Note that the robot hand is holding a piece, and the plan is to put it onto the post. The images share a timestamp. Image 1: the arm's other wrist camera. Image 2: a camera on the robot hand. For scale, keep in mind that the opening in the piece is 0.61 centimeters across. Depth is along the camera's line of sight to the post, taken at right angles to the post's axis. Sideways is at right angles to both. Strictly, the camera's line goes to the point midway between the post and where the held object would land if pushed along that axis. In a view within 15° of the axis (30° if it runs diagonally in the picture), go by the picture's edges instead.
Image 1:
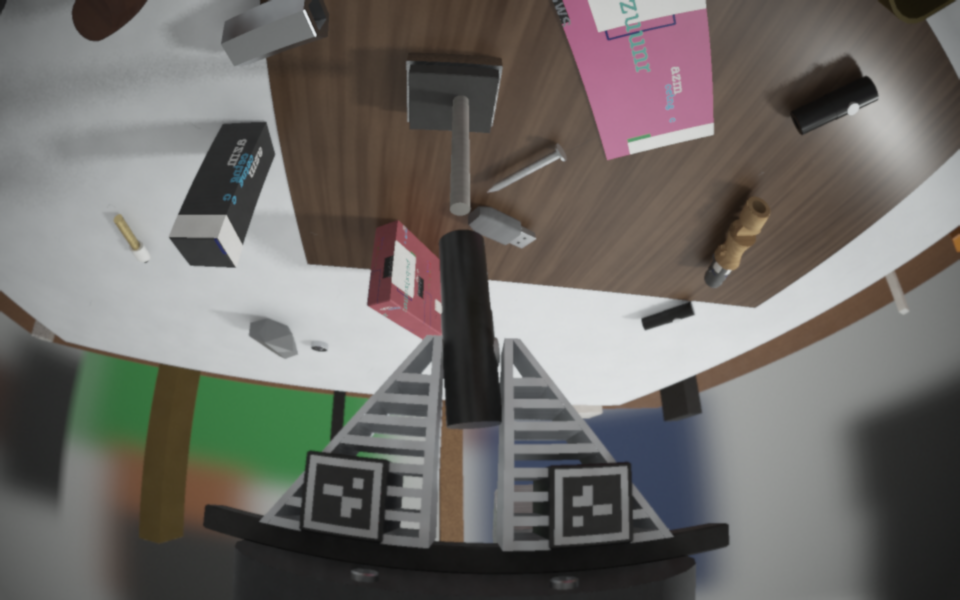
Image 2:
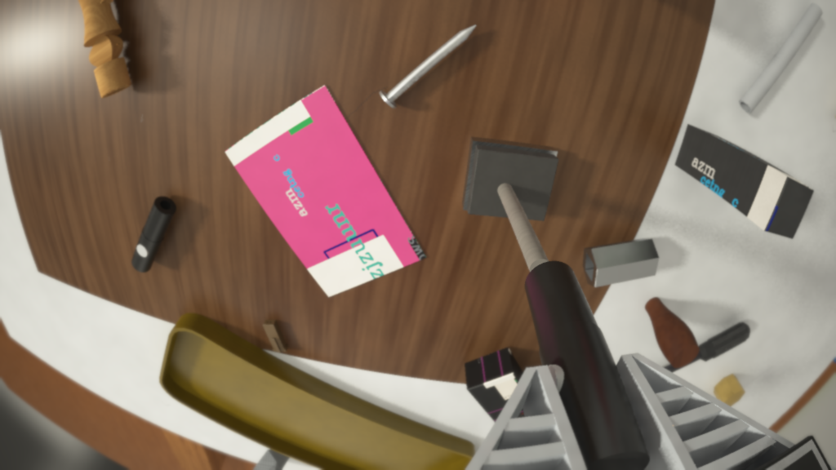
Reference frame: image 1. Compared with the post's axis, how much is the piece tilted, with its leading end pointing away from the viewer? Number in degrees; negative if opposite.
-1.8
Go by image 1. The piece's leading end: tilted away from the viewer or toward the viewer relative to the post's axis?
toward
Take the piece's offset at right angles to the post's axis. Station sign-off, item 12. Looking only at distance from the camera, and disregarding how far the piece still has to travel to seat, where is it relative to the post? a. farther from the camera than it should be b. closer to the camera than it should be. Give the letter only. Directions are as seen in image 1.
a
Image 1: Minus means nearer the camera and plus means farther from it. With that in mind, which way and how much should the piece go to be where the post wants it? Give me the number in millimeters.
-2.4 mm
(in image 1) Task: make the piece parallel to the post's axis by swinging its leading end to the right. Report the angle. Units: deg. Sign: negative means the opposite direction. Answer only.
3.4
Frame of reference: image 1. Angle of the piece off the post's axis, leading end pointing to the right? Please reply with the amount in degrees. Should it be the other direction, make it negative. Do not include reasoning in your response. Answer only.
-3.4
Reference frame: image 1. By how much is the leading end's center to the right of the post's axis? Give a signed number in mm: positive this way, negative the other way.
0.4
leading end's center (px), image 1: [461, 241]
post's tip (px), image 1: [460, 209]
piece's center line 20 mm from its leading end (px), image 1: [466, 309]
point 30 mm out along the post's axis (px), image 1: [459, 306]
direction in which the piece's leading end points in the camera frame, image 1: [-0.07, -0.90, 0.42]
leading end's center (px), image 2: [549, 282]
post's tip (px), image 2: [540, 268]
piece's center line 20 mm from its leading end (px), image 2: [570, 341]
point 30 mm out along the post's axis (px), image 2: [574, 353]
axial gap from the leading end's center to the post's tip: 9.4 mm
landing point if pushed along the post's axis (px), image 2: [540, 260]
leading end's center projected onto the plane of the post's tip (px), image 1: [461, 214]
